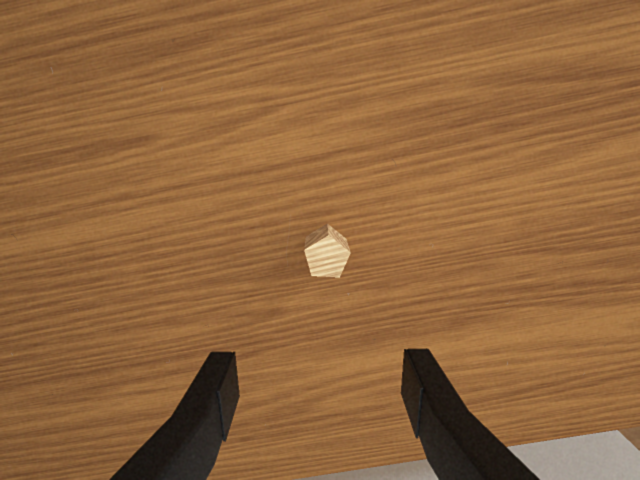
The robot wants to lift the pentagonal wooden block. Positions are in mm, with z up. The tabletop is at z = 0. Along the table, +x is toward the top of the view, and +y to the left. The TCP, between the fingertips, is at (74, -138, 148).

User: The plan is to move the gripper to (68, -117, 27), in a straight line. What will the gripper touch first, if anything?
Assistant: The pentagonal wooden block

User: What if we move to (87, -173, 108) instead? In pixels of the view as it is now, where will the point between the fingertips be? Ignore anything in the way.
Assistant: (387, 296)

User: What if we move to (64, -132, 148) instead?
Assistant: (305, 391)

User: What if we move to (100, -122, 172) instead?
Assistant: (267, 352)

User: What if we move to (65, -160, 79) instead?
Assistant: (354, 306)
